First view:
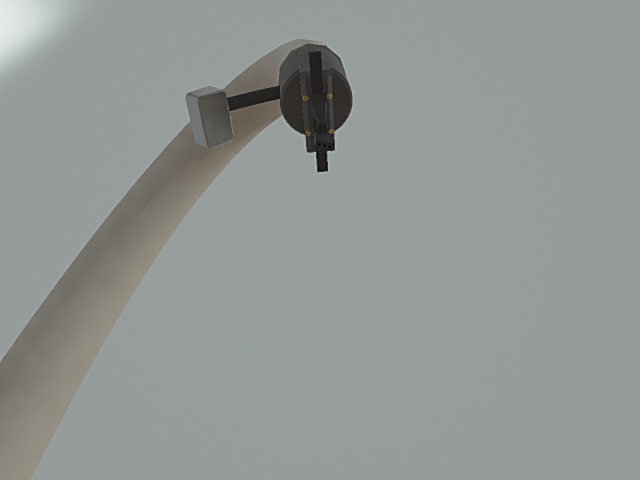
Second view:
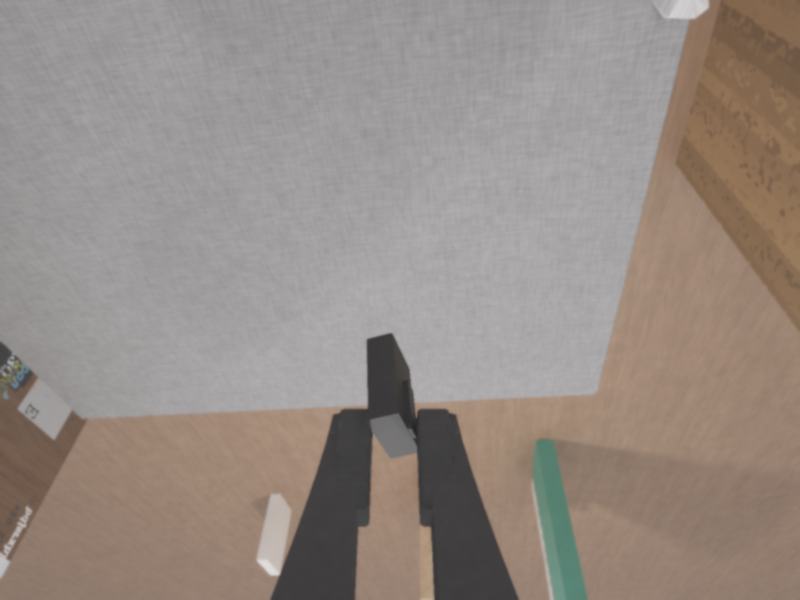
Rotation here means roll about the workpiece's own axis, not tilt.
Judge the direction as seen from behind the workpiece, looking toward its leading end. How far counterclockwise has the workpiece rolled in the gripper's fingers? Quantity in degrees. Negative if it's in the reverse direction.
+17
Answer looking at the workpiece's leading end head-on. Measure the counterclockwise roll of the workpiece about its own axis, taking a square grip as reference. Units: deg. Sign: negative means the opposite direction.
-17
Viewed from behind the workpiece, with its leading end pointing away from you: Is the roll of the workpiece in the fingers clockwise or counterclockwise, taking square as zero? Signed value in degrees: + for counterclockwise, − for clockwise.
+17
